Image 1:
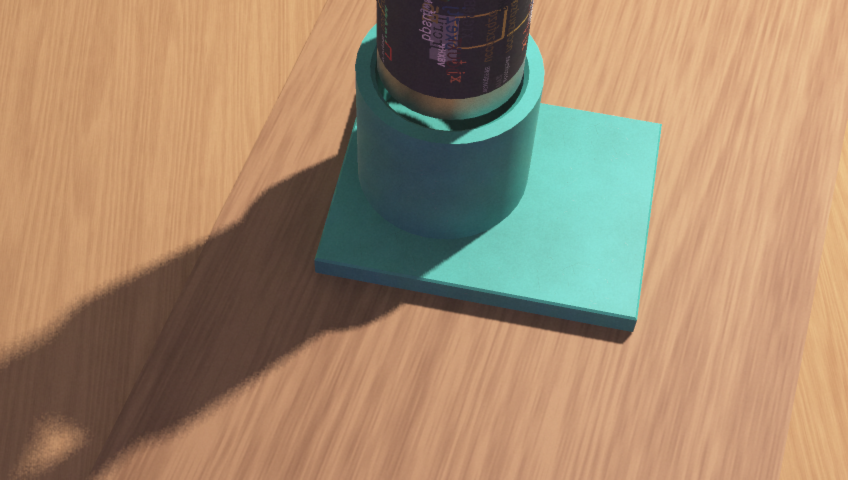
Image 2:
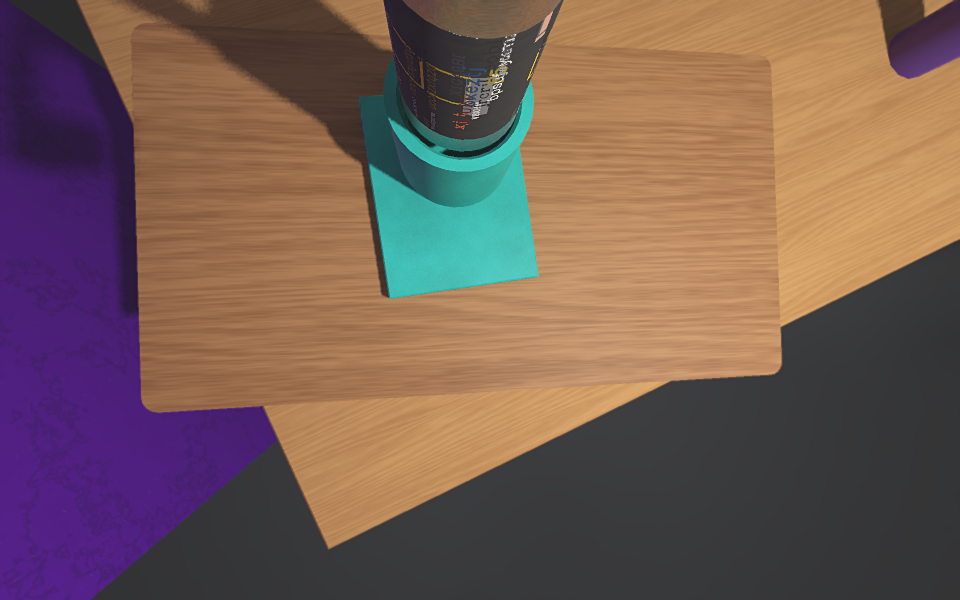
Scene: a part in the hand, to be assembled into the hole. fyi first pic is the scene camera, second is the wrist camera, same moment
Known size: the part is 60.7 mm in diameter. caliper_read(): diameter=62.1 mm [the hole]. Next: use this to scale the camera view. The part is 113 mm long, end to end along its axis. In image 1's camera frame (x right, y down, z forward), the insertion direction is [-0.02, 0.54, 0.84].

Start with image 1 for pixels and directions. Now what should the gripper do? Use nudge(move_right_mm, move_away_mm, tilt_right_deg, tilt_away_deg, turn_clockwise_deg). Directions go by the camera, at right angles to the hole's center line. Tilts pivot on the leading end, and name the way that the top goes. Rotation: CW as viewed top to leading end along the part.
nudge(0.0, 0.0, 0, 0, 0)
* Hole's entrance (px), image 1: [449, 68]
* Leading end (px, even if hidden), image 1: [450, 64]
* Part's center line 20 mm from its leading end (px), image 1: [452, 32]
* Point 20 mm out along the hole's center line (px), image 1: [452, 35]
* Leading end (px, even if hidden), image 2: [460, 94]
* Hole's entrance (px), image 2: [460, 96]
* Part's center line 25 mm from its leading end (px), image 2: [464, 62]
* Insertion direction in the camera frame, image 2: [-0.12, 0.01, 0.99]
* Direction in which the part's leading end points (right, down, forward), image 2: [-0.11, 0.01, 0.99]
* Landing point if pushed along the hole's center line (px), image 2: [460, 96]
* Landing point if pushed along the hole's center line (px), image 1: [449, 68]
